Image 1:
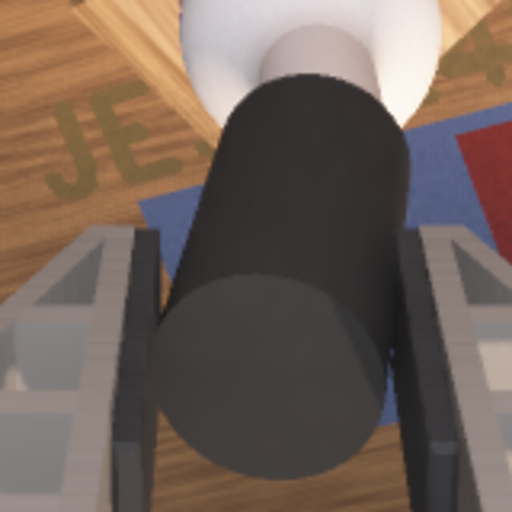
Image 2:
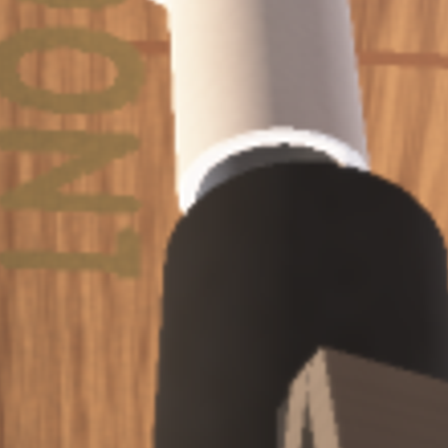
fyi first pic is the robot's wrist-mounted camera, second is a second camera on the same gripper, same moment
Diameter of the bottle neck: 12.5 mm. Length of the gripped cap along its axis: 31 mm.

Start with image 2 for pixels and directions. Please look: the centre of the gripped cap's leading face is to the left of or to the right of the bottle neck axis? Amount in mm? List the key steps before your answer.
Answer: Leading end at (306, 267), bottle neck at (275, 193)
Gap along the axis ≈ 6.5 mm
Pushed straight on, it lands at (298, 184)
Its miss has a component of 23.5 px to the right
Scale that way ≈ 15.6 px/mm
Offset = 23.5 / 15.6 = 1.5 mm
Final answer: Right, 1.5 mm

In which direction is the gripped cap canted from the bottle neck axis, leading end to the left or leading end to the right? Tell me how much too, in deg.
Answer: Right, 3°

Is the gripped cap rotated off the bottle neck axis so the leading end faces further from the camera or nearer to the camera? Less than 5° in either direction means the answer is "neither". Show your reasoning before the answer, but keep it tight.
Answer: Leading end at (306, 267)
10 mm back along its center line: (307, 383)
If it were straight, that would be at (319, 404)
The difference has a component of 19.1 px nearer to the camera
At about 9.29 px/mm, that's 19.1 / 9.29 = 2.1 mm
Its tail end leans asin(2.1 / 10) = 12° that way, so its leading end points further from the camera
Final answer: Further

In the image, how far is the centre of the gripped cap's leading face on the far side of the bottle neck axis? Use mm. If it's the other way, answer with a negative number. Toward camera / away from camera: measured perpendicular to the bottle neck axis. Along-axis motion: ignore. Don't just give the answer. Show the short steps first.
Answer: Image 2: leading end at (306, 267), bottle neck at (275, 193)
Image 1: leading end at (314, 159), bottle neck at (325, 142)
Let g be the gap along the axis, d the offset away from image 2's camera, and s the offset to the right in image 2
s ≈ 1.5 mm
In image 2 it looks 4.7 mm out along the axis: 0.79 g + 0.61 d = 4.7
In image 1 it looks -1.2 mm across the axis (right is positive): 0.94 d - 0.33 s = -1.2
Solving: g = 6.5 mm, d = -0.8 mm
Final answer: -0.8
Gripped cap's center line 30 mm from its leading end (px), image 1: (268, 370)
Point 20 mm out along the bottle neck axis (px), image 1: (337, 234)
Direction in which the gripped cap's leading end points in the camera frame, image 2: [-0.01, -0.60, 0.80]
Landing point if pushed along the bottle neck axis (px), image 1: (311, 132)

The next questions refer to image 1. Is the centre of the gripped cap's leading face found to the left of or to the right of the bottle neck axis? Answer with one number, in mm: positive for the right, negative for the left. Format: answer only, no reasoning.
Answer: -1.2

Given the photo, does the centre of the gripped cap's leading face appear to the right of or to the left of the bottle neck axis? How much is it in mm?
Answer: Left, 1.2 mm
